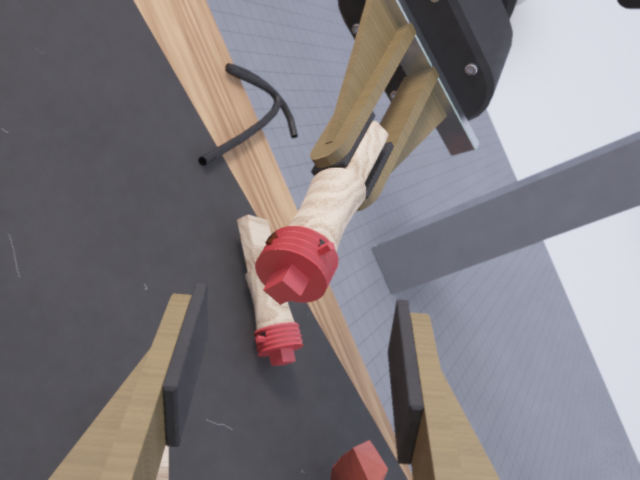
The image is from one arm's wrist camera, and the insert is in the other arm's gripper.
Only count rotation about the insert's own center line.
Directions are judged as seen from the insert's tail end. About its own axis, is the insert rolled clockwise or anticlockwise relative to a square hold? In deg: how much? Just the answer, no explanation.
Clockwise, 15.4 degrees
